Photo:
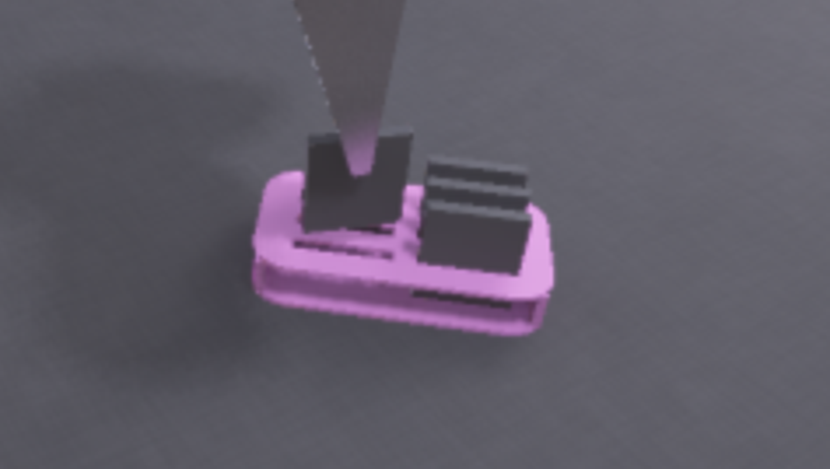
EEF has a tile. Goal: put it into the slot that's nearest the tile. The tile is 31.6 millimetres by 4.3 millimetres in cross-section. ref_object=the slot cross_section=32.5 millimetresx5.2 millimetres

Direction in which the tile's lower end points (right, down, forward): [-0.01, 0.76, 0.65]

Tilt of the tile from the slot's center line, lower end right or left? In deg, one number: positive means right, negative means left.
2

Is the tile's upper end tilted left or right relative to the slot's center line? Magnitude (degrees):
2° left
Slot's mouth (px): [342, 248]
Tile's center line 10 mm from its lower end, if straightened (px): [354, 199]

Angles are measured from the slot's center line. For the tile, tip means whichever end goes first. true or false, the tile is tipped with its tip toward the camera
false

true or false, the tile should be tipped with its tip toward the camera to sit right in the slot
true
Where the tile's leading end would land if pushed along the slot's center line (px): [348, 242]
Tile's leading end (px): [351, 224]
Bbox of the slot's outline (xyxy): [291, 237, 394, 260]

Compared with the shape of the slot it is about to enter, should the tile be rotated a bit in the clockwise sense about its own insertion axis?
Yes

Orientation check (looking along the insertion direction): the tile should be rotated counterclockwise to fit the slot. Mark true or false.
False
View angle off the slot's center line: 51°

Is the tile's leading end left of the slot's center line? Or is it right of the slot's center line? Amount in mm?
2 mm right

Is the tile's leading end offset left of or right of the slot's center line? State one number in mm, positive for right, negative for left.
2
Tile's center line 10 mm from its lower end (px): [353, 200]
